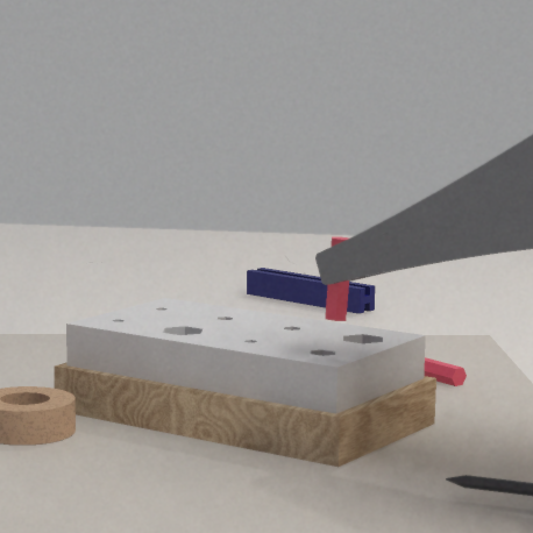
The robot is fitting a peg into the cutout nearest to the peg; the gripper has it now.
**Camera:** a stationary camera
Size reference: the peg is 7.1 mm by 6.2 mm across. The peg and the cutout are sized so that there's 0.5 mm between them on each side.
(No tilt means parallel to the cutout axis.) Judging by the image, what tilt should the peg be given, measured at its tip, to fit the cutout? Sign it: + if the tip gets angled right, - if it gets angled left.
3°
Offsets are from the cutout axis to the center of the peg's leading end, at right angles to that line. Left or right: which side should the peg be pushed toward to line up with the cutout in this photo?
left
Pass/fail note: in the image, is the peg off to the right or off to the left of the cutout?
Off to the right
